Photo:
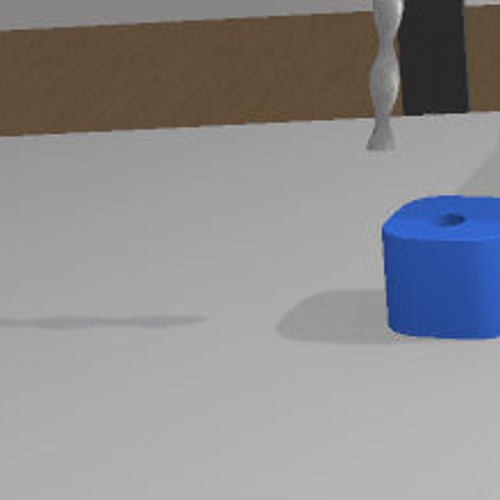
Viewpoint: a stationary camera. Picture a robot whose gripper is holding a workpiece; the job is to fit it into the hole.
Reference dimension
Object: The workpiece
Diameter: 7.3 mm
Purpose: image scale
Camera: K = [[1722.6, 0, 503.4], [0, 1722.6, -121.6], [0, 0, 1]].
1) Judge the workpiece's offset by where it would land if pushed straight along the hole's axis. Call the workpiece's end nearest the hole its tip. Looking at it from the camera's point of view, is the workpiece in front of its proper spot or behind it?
behind
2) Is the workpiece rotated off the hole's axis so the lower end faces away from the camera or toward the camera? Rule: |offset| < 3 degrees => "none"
none
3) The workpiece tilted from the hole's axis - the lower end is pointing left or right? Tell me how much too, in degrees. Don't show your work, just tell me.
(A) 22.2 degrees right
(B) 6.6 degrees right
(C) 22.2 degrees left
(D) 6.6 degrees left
D
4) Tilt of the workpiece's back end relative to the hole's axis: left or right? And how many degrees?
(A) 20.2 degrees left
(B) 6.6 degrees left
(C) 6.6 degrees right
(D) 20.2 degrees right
C
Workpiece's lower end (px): (380, 149)
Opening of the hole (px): (446, 220)
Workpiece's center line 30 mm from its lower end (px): (387, 25)
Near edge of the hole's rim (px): (447, 226)
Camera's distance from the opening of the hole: 42.0 cm
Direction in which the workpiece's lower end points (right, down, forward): [-0.06, 0.99, 0.10]
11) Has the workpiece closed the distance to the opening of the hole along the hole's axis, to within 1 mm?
No
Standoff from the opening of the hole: 17.5 mm
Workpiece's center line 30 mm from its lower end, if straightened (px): (372, 26)
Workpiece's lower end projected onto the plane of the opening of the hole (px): (385, 219)
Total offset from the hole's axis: 15.0 mm
